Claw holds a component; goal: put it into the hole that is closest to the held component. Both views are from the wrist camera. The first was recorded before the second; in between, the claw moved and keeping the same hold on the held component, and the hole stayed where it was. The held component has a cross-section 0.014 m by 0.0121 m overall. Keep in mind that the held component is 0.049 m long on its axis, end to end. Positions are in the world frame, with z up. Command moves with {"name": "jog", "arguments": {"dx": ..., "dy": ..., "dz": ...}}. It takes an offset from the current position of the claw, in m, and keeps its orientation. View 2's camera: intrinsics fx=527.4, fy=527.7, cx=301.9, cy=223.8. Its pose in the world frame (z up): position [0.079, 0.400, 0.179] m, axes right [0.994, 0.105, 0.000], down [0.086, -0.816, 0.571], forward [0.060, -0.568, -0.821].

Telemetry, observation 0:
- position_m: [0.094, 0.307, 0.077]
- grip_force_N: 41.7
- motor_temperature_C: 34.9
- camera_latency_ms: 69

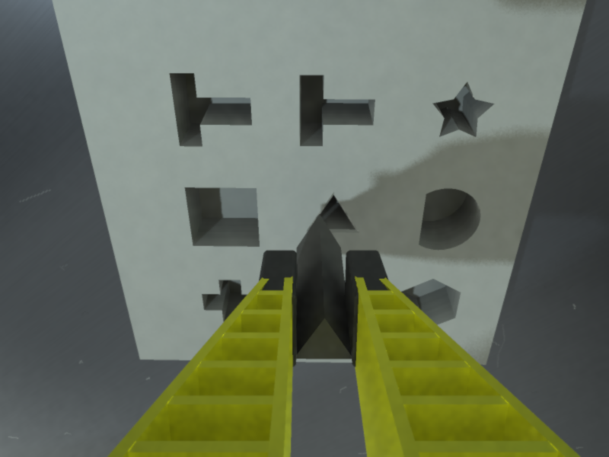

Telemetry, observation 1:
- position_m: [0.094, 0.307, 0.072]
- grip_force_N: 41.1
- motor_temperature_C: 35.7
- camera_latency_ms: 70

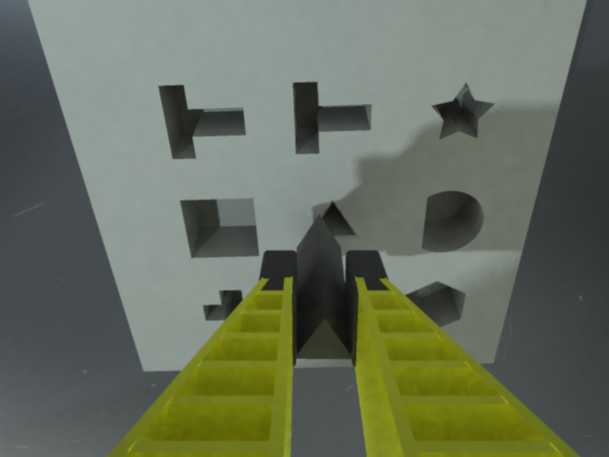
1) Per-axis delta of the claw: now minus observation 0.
[0.000, 0.000, -0.005]
